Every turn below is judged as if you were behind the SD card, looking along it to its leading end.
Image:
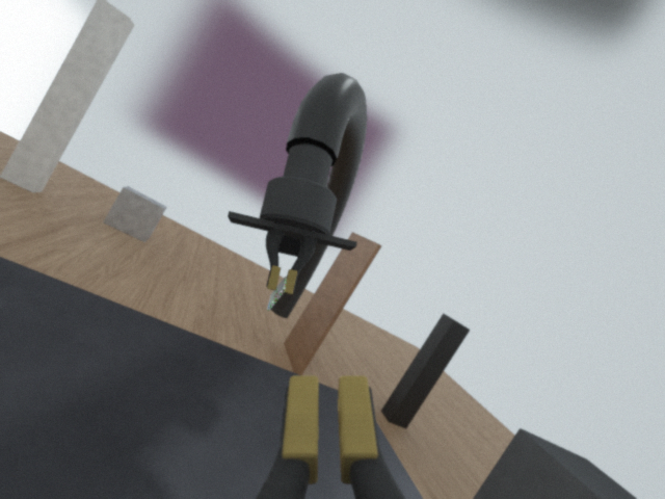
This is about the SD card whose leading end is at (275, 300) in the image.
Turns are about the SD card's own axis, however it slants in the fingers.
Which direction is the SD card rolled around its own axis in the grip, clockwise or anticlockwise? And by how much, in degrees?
23° anticlockwise
